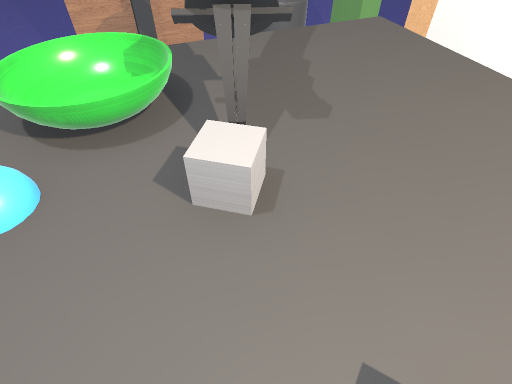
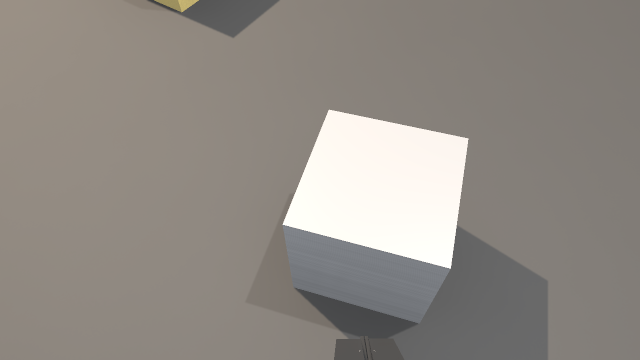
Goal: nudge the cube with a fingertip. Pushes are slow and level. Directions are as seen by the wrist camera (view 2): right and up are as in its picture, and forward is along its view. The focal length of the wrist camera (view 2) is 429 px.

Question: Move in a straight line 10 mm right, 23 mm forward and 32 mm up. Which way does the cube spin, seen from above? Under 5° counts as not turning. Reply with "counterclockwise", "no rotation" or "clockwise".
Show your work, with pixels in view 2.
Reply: The push goes from (363, 354) to (388, 223).
In view 2, it goes mostly up.
The center of mass is at (374, 218). Projected to the push's height, it's at (376, 206).
The push's line passes right of the center of mass.
Pushing up, right of the center of mass, turns it counterclockwise.
Answer: counterclockwise

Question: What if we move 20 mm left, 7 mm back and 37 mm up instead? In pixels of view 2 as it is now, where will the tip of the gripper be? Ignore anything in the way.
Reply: (285, 213)
